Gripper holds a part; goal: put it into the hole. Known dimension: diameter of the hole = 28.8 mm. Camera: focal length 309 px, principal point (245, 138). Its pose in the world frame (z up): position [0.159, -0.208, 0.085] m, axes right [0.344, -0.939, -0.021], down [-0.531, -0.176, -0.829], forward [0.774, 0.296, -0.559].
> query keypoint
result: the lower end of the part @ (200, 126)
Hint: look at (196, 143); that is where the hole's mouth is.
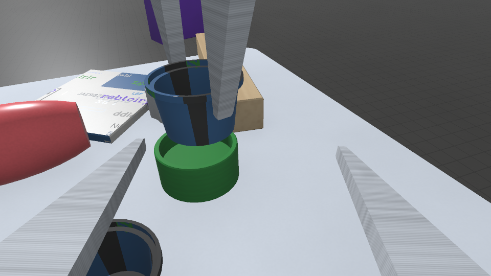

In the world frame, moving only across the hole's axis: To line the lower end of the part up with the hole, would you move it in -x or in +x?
+x

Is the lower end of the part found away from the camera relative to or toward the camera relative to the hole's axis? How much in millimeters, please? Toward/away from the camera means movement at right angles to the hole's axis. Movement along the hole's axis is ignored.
Toward, 9.8 mm

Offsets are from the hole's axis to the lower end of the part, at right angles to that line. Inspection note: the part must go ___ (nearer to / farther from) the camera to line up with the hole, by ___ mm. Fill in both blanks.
Farther from, 9.8 mm

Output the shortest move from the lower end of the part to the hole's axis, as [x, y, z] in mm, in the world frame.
[7.2, 7.1, 0.0]

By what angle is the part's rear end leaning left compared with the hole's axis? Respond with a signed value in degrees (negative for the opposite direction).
-0.1

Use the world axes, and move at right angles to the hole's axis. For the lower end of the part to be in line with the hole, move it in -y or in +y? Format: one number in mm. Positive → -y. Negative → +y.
-7.1

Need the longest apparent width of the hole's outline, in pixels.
74 px

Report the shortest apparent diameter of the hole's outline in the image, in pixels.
41 px

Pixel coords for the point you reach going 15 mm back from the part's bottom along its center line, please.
(195, 86)

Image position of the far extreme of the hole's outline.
(194, 124)

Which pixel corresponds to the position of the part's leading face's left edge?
(166, 130)

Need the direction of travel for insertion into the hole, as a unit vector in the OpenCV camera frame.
[0.02, 0.83, 0.56]

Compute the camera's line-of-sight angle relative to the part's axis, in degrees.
59.3°

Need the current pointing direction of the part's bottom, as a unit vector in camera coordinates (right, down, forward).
[0.02, 0.84, 0.55]

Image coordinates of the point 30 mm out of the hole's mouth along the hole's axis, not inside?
(186, 70)

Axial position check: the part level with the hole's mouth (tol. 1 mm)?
No

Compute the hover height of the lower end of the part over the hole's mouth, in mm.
13.1 mm

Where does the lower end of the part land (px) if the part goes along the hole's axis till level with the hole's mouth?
(204, 157)
